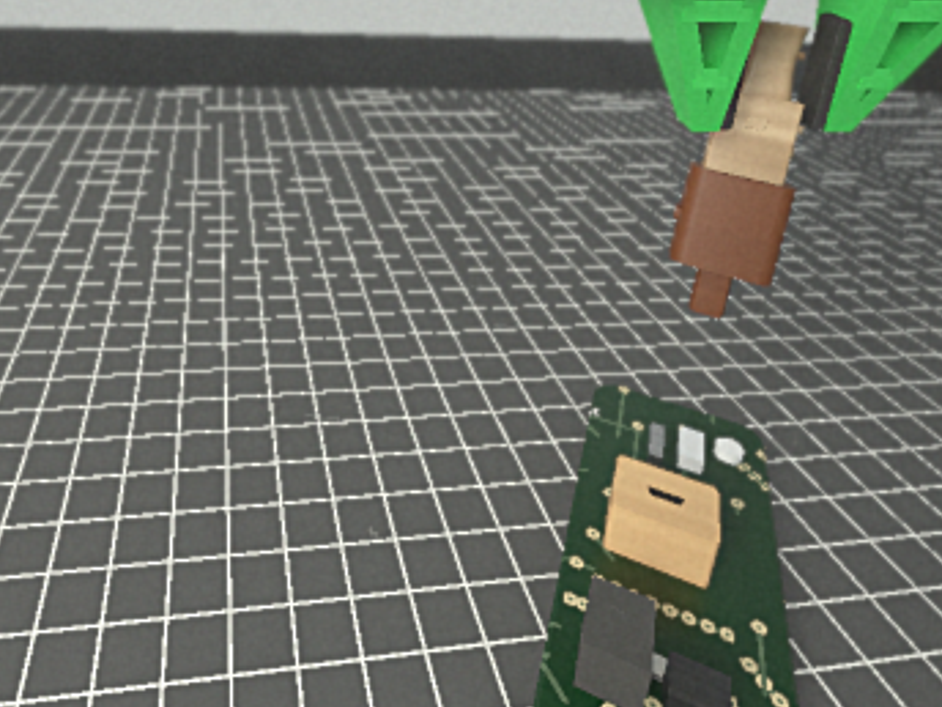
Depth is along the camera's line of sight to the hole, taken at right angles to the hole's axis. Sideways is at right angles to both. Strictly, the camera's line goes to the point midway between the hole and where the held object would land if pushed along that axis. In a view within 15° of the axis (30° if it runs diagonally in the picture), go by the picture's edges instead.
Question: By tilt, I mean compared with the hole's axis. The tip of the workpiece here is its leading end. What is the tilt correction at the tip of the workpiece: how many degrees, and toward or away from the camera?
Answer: 14° away from the camera
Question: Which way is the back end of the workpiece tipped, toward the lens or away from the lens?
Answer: Away from the lens
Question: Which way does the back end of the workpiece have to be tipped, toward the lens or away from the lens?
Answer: Toward the lens
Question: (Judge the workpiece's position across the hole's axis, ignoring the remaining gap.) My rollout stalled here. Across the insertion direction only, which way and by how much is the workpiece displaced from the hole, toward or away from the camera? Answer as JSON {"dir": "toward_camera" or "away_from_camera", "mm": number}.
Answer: {"dir": "away_from_camera", "mm": 9.9}
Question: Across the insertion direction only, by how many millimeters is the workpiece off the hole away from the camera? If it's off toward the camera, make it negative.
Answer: +9.9 mm
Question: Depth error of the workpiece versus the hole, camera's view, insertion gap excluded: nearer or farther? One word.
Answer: farther
